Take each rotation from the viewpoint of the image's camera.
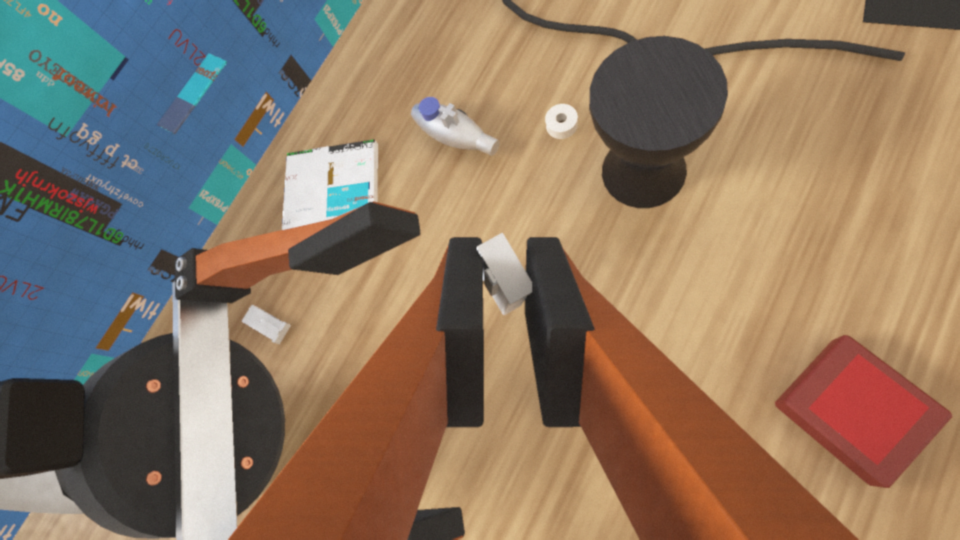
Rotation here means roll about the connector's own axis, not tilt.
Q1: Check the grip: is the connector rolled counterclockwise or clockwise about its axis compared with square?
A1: Counterclockwise
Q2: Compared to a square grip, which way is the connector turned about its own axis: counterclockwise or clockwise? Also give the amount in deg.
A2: Counterclockwise, 29°
